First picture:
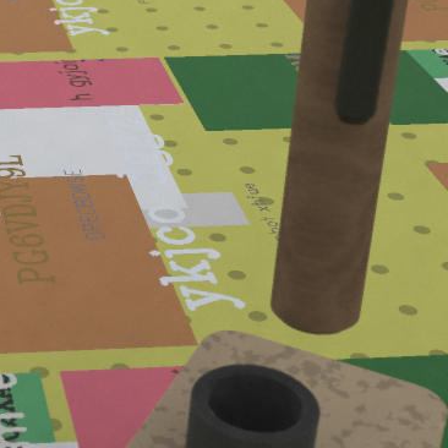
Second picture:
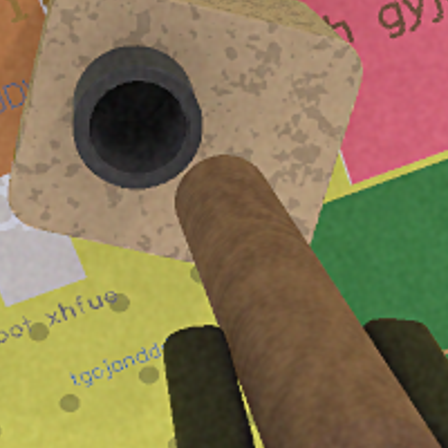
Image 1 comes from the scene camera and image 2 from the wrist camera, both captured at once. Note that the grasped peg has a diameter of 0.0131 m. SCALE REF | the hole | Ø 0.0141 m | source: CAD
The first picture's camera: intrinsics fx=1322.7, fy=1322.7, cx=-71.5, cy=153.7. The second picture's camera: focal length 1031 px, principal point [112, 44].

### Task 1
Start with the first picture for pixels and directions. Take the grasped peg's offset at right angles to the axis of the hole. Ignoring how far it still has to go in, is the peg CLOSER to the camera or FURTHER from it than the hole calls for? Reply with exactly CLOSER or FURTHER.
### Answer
FURTHER

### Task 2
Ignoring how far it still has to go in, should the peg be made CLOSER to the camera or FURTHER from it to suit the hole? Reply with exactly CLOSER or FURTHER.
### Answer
CLOSER

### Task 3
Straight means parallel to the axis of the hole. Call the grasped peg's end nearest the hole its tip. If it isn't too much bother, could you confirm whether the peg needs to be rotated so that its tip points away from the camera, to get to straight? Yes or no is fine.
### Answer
Yes

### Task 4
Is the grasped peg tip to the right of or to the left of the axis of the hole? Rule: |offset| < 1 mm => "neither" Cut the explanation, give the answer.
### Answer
Right
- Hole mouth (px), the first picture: [255, 400]
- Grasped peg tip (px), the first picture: [313, 316]
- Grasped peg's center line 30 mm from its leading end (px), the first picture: [338, 135]
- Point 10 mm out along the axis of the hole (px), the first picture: [262, 345]
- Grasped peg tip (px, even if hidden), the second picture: [220, 197]
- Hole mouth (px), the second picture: [138, 128]
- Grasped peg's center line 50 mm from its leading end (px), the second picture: [323, 400]
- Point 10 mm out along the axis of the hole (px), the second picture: [142, 152]
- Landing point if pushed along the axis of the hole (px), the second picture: [212, 172]
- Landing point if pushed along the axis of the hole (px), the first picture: [305, 366]
